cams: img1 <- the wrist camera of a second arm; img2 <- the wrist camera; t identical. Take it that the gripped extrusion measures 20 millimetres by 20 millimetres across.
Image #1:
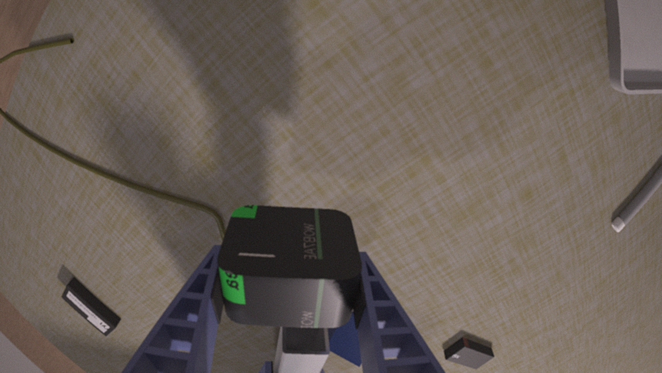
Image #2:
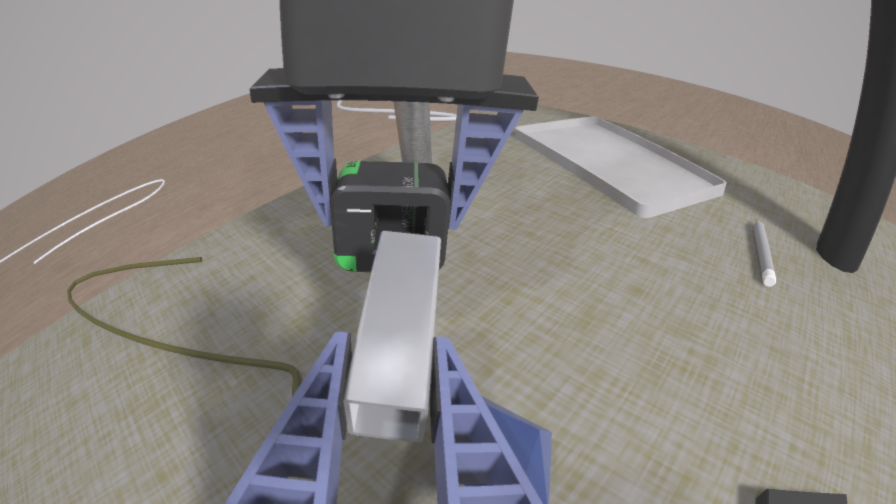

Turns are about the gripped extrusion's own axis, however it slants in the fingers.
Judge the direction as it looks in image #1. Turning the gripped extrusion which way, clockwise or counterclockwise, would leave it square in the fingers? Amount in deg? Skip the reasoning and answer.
0 degrees

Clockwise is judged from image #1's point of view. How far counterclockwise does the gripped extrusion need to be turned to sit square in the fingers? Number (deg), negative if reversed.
0
